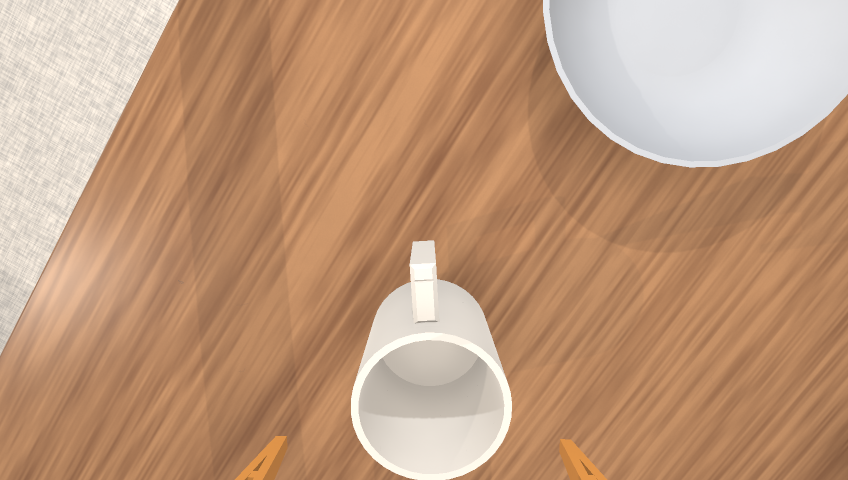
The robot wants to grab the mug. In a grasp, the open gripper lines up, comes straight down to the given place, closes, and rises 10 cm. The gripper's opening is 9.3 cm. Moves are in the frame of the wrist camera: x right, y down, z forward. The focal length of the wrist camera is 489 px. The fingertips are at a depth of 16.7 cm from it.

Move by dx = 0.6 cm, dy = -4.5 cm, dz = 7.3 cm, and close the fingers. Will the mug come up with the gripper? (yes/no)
yes
